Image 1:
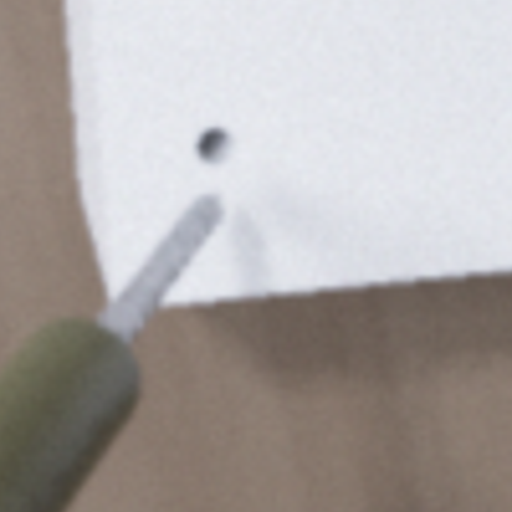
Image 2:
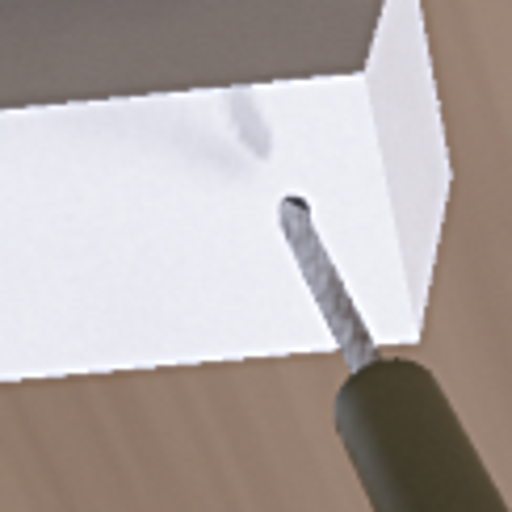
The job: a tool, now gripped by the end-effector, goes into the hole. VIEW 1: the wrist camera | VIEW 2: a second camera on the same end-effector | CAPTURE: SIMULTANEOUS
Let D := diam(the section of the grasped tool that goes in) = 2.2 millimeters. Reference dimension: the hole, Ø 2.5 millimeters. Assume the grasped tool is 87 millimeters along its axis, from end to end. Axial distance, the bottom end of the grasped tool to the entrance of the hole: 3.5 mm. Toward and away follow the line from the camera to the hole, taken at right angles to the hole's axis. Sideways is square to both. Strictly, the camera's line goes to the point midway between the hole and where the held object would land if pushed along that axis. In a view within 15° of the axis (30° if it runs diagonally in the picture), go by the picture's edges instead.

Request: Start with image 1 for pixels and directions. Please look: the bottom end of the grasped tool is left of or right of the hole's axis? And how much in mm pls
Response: Left, 1.1 mm

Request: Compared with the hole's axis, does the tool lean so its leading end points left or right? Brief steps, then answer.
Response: Leading end at [218, 195]
30 mm back along its center line: [90, 362]
If it were straight, that would be at [287, 346]
The difference has a component of 185.2 px left
At about 19.35 px/mm, that's 185.2 / 19.35 = 9.6 mm
Its rear end leans asin(9.6 / 30) = 19° that way, so its leading end points right
Answer: Right

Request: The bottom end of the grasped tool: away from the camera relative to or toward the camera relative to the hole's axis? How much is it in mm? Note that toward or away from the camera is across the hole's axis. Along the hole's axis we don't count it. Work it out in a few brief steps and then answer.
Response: Image 1: leading end at [218, 195], hole at [215, 146]
Image 2: leading end at [285, 204], hole at [294, 210]
Let g be the gap along the axis, d the offset away from image 1's camera, and s the offset to the right in image 1
s ≈ -1.1 mm
In image 1 it looks 2.8 mm out along the axis: 0.27 g + 0.96 d + 0.01 s = 2.8
In image 2 it looks -0.2 mm out along the axis: 0.47 g - 0.59 d + 0.65 s = -0.2
Solving: g = 3.5 mm, d = 1.9 mm
Answer: Away, 1.9 mm
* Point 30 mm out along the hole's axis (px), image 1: [282, 285]
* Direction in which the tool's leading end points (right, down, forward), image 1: [0.34, -0.41, 0.85]
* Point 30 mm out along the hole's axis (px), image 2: [226, 427]
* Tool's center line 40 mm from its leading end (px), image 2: [418, 467]
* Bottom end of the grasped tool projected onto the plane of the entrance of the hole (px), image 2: [292, 182]
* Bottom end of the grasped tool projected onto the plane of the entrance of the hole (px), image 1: [212, 180]

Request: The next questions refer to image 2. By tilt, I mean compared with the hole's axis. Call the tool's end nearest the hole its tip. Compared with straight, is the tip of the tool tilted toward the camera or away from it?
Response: The tip is tilted 10° away from the camera.

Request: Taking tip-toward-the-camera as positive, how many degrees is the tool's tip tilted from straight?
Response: -10 degrees

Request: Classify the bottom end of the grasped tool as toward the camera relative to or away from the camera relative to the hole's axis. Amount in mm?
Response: Toward, 2.1 mm

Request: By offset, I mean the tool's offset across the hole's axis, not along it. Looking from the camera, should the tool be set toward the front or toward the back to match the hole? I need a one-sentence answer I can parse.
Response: It should be set toward the back.
